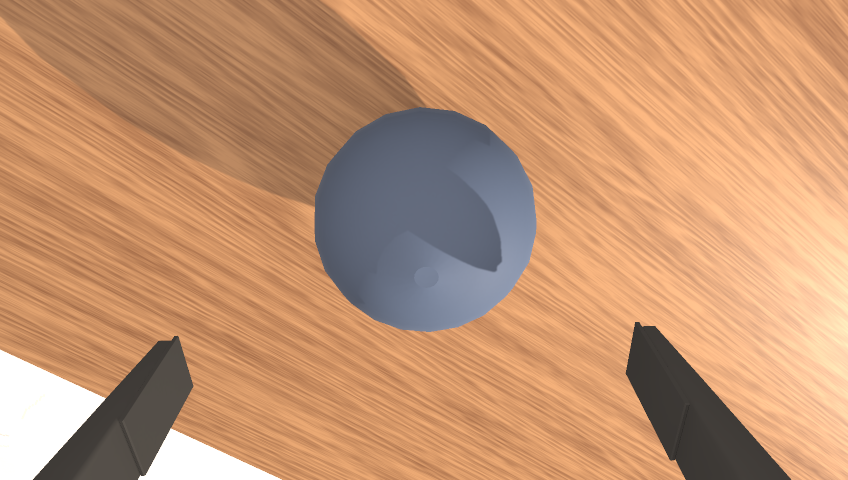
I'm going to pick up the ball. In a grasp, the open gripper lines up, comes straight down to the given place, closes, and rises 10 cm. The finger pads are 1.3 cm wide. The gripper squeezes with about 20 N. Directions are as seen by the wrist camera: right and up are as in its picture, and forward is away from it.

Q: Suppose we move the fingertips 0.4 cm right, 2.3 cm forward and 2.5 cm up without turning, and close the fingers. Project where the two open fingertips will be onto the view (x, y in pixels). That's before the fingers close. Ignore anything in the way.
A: (243, 241) and (608, 229)

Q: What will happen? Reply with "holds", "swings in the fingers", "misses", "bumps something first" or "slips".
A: holds

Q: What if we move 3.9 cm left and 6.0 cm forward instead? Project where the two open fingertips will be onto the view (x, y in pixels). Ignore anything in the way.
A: (149, 318) and (434, 309)

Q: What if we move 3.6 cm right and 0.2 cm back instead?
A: (360, 363) and (813, 350)

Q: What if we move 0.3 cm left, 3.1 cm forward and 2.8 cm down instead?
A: (227, 440) and (571, 430)

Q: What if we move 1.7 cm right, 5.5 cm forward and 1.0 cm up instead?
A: (321, 287) and (616, 278)

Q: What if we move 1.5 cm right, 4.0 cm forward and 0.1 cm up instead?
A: (305, 323) and (629, 313)

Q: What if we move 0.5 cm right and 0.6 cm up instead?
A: (209, 330) and (653, 317)
